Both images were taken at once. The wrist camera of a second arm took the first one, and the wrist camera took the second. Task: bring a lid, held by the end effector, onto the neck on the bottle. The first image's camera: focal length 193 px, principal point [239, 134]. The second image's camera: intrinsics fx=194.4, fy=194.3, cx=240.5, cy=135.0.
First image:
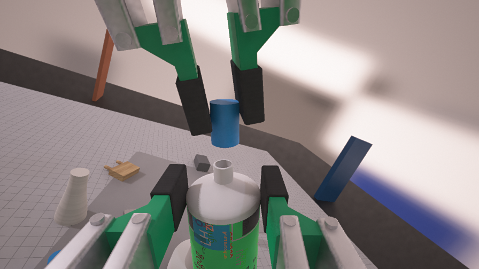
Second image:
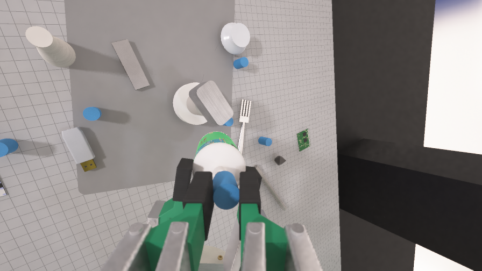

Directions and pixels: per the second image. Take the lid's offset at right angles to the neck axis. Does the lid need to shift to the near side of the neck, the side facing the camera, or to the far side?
far
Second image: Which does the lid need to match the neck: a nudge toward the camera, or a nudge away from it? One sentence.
It needs a nudge away from the camera.
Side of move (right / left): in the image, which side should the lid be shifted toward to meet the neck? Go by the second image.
Left
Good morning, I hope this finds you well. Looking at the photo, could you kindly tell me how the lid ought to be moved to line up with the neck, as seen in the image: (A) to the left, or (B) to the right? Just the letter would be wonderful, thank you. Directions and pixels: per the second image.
A
